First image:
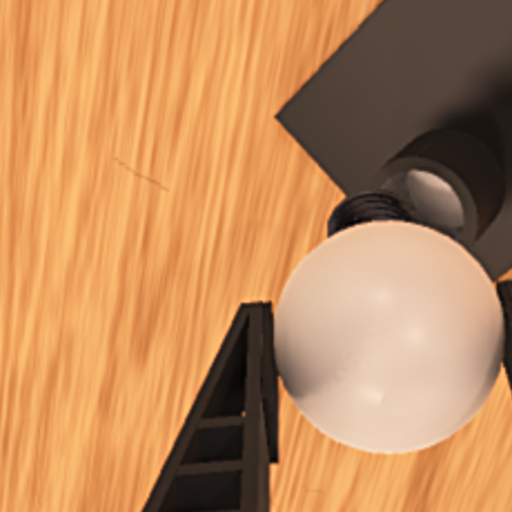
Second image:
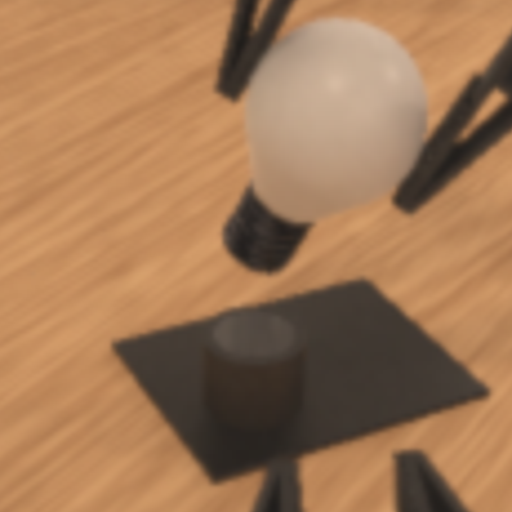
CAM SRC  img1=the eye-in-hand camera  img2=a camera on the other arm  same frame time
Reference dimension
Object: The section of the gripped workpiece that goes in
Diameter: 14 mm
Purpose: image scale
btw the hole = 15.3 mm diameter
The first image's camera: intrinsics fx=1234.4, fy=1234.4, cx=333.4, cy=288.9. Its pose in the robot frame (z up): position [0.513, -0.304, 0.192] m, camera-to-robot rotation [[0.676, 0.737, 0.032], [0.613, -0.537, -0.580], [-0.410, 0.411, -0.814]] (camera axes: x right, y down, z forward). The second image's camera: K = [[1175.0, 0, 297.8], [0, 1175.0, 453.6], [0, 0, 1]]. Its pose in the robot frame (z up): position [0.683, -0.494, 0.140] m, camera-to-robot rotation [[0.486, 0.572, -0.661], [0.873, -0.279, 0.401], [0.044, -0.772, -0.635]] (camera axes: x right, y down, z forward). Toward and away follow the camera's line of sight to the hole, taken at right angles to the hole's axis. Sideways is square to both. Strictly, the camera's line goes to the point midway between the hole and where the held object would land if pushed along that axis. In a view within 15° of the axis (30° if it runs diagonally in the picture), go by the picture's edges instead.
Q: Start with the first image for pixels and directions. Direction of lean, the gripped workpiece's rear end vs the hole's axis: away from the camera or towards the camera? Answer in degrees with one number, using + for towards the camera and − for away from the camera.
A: 16
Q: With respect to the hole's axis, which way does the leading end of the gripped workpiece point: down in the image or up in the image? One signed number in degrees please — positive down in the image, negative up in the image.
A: -22
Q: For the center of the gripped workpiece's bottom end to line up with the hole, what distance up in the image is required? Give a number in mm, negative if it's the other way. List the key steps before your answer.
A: Leading end at (372, 227), hole at (419, 215)
Gap along the axis ≈ 15.8 mm
Pushed straight in, it lands at (409, 191)
Its miss has a component of 23.3 px up in the image
Scale that way ≈ 6.15 px/mm
Offset = 23.3 / 6.15 = 3.8 mm
Final answer: -3.8
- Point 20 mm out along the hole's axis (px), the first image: (372, 263)
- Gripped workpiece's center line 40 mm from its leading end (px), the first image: (394, 372)
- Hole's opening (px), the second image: (254, 333)
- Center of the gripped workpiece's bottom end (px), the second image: (254, 248)
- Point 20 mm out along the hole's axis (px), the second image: (256, 239)
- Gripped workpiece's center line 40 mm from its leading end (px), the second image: (361, 76)
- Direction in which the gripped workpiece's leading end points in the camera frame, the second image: [-0.45, 0.56, 0.70]
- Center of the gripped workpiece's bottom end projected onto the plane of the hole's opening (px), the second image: (252, 321)
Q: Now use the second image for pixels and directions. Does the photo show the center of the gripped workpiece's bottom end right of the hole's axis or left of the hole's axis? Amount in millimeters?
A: Left, 0.4 mm
